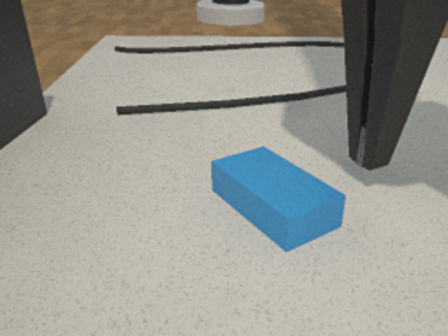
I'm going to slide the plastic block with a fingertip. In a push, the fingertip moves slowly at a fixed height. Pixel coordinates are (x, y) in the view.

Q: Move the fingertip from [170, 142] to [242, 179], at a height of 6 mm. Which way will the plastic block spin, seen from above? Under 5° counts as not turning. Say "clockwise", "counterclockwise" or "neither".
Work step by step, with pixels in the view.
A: In the view, it goes mostly right.
The center of mass is at [273, 192].
The push's line passes through the center of mass.
Pushing right, through the center of mass, slides it with almost no turn.
Answer: neither
